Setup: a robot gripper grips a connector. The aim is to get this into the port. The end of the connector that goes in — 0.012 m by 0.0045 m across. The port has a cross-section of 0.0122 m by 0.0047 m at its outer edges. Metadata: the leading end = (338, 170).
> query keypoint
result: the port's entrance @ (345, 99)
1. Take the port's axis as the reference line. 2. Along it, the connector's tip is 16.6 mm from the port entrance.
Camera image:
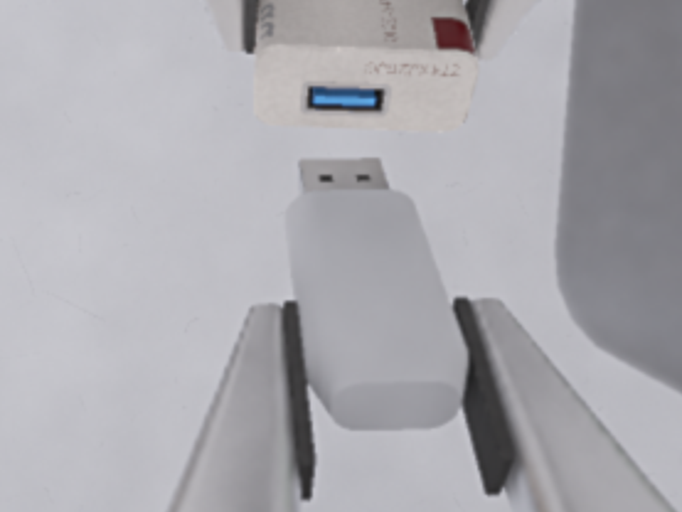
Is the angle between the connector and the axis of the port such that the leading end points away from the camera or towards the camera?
Away

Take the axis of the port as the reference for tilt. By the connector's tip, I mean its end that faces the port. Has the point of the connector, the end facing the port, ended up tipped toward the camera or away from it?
Away from it

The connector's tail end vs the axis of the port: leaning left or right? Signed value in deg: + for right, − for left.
+5.8
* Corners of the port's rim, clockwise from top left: (308, 85), (385, 88), (381, 112), (305, 109)
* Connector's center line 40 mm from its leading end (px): (384, 359)
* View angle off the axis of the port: 37.8 degrees
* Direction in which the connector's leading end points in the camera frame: [-0.02, -0.58, 0.82]
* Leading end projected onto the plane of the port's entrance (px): (334, 100)
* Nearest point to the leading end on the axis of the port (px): (349, 169)
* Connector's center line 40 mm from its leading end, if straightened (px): (349, 402)
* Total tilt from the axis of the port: 11.7 degrees
